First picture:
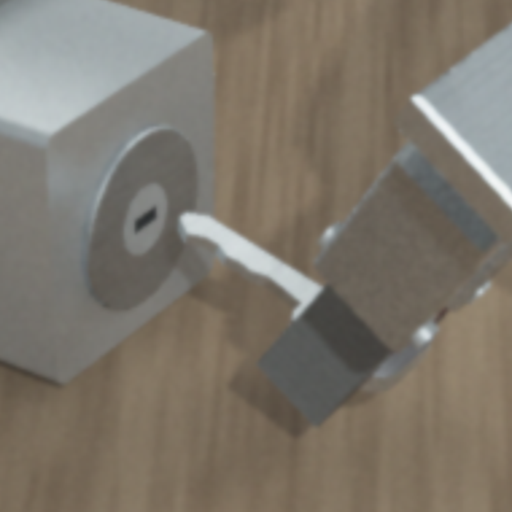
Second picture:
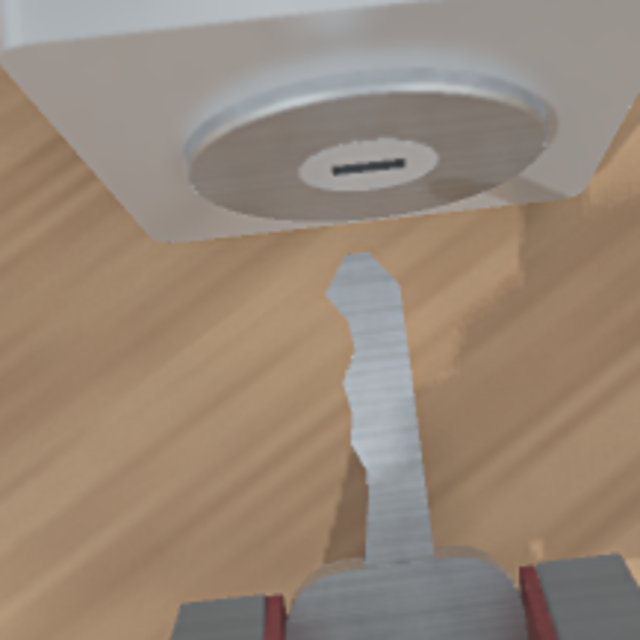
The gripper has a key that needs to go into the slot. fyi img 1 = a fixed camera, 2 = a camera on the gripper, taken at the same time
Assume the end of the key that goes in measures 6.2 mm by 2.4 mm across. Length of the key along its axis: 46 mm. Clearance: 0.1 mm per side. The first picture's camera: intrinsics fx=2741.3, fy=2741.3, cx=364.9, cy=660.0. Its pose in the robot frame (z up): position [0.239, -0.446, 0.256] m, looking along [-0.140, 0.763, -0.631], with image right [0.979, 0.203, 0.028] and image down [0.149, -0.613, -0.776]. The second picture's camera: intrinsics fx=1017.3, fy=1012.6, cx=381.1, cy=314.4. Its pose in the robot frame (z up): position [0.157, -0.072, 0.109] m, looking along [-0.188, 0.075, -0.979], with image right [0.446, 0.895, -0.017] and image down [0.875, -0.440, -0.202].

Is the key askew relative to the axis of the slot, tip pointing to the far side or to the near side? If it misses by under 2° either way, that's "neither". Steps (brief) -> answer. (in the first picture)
If it were straight, the key would be seen about 60° from end-on
It's seen about 70° from end-on
Its tail end leans 70 - 60 = 10° to the far side, so its tip points to the near side
Final answer: near side
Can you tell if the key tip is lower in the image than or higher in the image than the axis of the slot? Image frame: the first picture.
higher
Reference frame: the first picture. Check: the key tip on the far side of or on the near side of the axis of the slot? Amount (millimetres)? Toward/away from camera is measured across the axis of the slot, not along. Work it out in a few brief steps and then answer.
The first picture: tip at (181,221), slot at (145,219)
The second picture: tip at (357,253), slot at (368,166)
Let g be the gap along the axis, d the offset away from the first picture's camera, and s the offset downward in the first picture
s ≈ -1.7 mm
In the first picture it looks 5.7 mm out along the axis: 0.86 g + 0.51 d = 5.7
In the second picture it looks -1.8 mm across the axis (right is positive): 0.81 d - 0.59 s = -1.8
Solving: g = 8.7 mm, d = -3.5 mm
Final answer: 3.5 mm to the near side
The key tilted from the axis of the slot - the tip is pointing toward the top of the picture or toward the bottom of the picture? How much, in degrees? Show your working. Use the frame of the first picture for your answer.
Tip at (181,221)
30 mm back along its center line: (331,314)
If it were straight, that would be at (336,275)
The difference has a component of 39.4 px toward the bottom of the picture
At about 6.27 px/mm, that's 39.4 / 6.27 = 6.3 mm
Its tail end leans asin(6.3 / 30) = 12° that way, so its tip points toward the top of the picture
Final answer: 12° up
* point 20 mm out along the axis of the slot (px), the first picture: (245,254)
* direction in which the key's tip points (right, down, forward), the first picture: [-0.82, -0.54, 0.20]
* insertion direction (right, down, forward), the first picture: [-0.85, -0.35, 0.39]
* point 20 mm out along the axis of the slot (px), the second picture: (394,391)
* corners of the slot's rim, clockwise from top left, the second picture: (331,165), (405,157), (405,167), (332,175)
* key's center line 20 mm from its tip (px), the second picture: (387,489)
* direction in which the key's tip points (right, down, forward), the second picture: [-0.13, -0.99, -0.07]
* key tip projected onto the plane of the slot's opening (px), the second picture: (346,155)
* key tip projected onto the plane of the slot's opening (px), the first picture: (138,206)
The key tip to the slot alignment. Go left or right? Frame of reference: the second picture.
right
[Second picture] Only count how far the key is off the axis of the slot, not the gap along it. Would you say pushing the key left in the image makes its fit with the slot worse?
Yes
